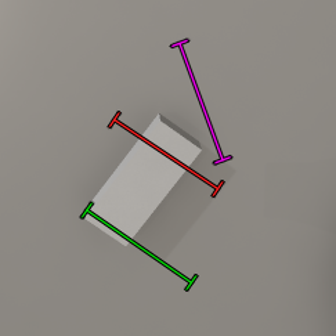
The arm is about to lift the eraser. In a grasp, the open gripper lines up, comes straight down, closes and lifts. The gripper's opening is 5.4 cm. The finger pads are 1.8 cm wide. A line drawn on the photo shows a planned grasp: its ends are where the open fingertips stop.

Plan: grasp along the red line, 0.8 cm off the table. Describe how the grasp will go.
It's held firmly, and lifts cleanly.
